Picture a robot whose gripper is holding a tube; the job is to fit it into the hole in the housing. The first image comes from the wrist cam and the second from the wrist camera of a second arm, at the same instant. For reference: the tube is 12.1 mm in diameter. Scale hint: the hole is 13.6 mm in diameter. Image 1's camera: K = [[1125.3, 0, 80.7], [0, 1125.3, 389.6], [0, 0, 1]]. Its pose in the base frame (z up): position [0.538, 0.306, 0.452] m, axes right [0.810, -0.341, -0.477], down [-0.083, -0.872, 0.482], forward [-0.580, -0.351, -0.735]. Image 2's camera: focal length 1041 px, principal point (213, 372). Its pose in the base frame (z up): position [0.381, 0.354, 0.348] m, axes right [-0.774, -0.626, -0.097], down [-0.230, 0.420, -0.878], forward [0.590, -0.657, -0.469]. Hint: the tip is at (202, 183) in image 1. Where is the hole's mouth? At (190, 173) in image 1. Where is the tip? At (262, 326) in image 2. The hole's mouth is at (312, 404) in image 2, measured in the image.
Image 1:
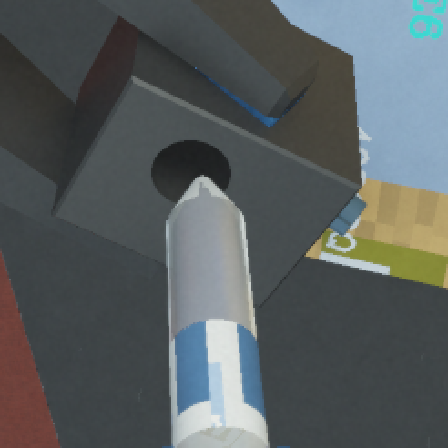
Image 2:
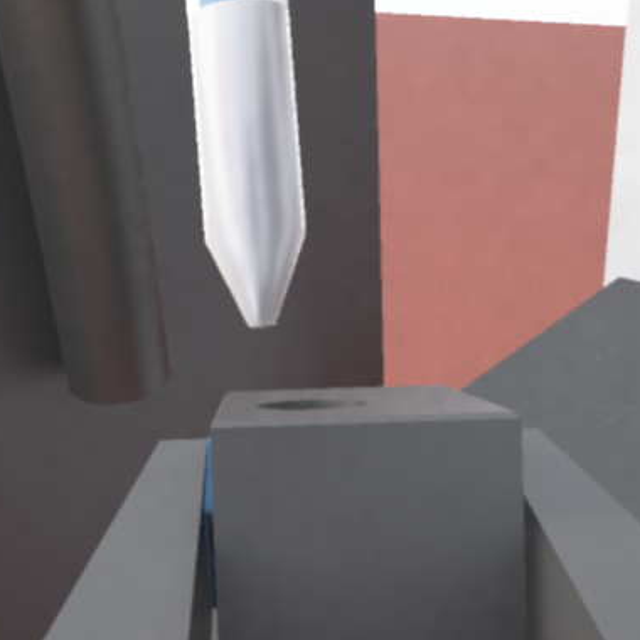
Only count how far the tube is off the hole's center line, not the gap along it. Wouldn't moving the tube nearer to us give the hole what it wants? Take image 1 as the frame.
No
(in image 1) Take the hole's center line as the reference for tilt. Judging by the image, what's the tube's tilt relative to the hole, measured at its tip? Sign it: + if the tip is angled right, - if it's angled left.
-5°
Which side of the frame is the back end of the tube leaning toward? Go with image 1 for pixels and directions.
Right
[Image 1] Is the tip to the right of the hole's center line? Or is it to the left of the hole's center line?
Right
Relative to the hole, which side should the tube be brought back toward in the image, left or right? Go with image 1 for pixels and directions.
Left
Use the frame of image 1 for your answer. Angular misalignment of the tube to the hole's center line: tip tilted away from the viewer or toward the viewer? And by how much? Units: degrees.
0 deg
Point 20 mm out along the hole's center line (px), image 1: (183, 250)
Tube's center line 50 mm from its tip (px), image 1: (218, 417)
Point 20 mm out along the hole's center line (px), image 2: (306, 239)
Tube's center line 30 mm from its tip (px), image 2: (243, 81)
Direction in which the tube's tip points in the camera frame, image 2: [0.07, 1.00, -0.03]
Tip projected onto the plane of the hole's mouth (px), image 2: (265, 406)
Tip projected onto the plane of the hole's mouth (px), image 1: (205, 148)
